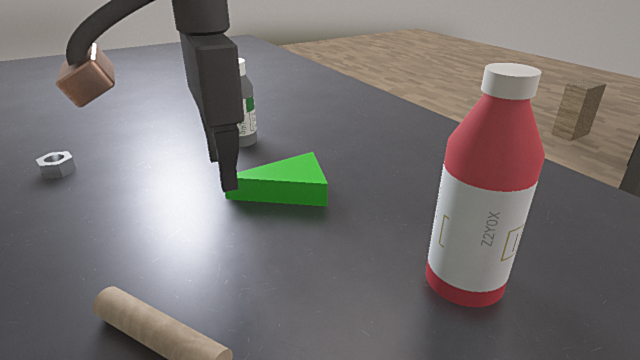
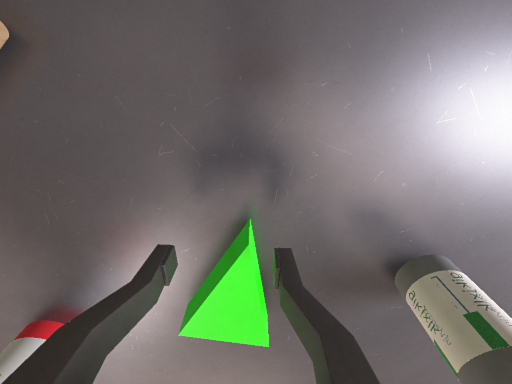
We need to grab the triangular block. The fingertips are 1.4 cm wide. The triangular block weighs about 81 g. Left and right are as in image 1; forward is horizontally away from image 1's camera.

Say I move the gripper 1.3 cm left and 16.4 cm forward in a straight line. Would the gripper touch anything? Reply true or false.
true
